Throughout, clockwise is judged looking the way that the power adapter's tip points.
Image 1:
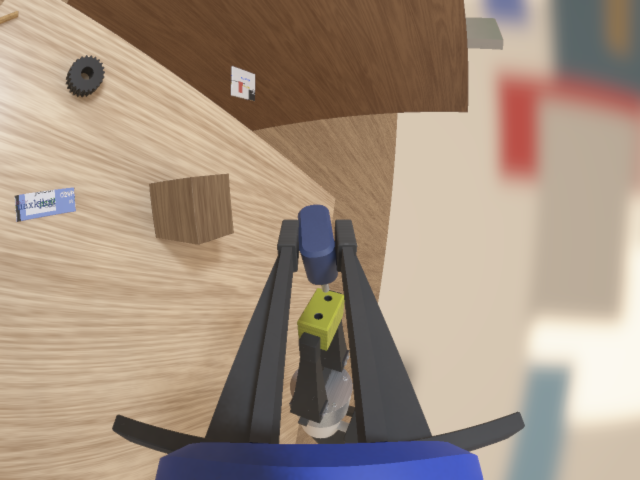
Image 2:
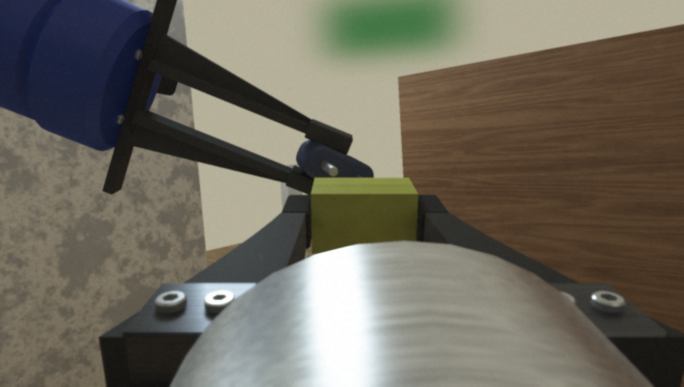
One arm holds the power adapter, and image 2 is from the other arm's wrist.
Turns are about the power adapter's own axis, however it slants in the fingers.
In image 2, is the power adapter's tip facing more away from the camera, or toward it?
Toward
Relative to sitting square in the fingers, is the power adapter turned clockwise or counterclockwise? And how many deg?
Counterclockwise, 4°
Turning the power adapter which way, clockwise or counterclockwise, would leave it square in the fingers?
Clockwise
